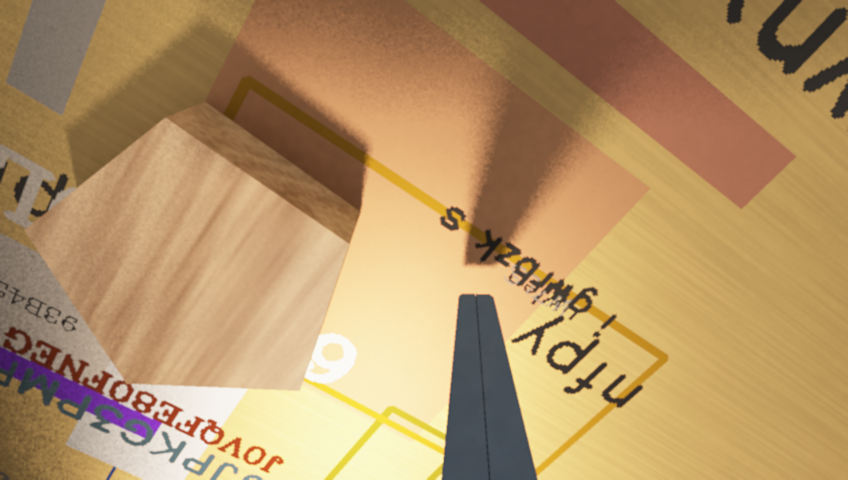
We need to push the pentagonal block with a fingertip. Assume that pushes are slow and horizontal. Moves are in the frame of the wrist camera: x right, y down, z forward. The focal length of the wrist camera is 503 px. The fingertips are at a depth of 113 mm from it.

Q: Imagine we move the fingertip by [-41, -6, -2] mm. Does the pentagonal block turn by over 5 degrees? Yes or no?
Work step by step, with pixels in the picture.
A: The push goes from [474, 300] to [291, 274].
In the picture, it goes mostly left.
The center of mass is at [211, 264].
The push's line passes through the center of mass.
Pushing left, through the center of mass, slides it with almost no turn.
Answer: No

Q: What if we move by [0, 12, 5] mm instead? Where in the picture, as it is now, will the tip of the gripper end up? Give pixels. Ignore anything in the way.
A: [473, 349]
